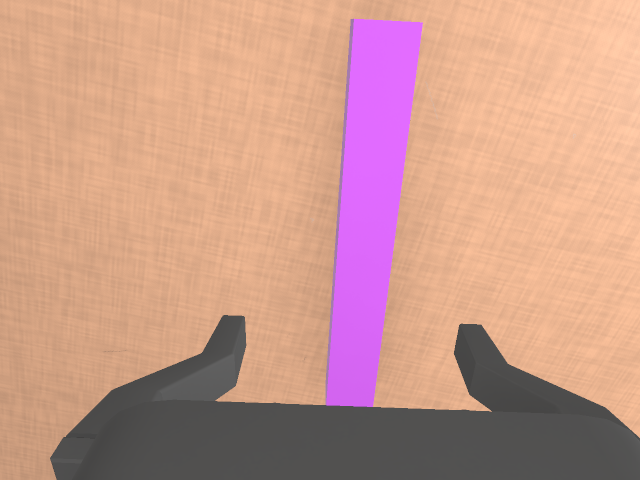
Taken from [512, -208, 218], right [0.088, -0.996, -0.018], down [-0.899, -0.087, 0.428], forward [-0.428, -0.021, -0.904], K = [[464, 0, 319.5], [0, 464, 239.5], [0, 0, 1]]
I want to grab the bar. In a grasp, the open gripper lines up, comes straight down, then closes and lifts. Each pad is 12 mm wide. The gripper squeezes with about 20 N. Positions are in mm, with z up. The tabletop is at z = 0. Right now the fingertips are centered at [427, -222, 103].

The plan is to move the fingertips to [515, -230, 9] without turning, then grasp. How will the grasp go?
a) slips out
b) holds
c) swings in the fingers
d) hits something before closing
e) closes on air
b

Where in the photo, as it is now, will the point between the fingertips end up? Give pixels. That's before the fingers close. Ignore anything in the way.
[384, 18]

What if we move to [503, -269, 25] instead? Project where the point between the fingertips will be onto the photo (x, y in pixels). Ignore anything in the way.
[486, 62]

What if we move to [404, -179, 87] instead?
[219, 351]
